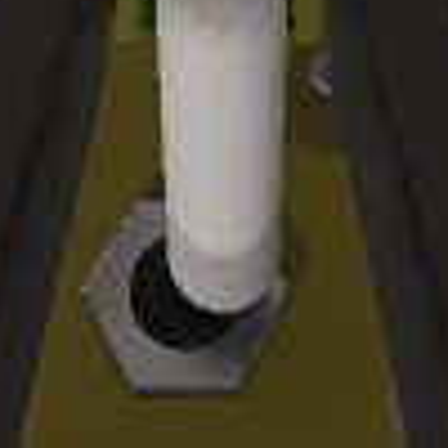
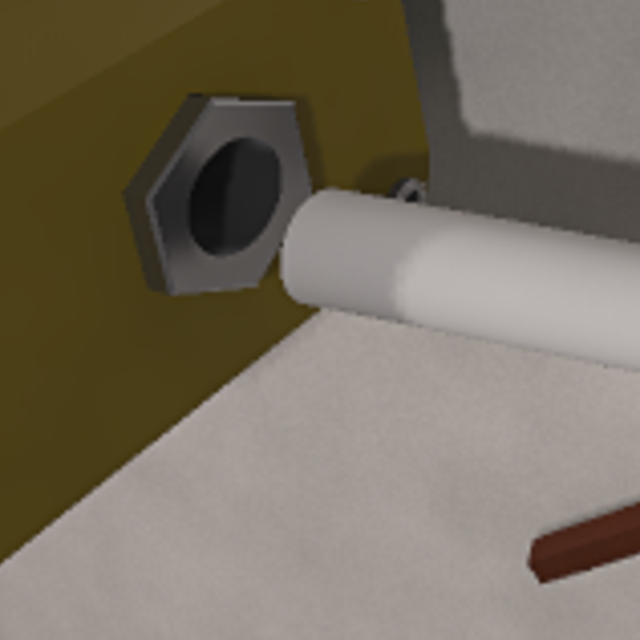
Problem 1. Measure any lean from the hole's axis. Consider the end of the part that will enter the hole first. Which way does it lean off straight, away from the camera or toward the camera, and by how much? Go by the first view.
Toward the camera, 4.3°

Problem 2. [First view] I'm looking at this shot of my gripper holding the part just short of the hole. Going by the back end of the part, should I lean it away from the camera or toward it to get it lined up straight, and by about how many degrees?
Toward the camera, 4.3°

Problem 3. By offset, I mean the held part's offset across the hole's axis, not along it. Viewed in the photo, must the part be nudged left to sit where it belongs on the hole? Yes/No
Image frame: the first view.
Yes

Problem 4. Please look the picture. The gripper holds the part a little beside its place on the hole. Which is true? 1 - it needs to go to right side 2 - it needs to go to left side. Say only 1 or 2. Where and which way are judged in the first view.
2
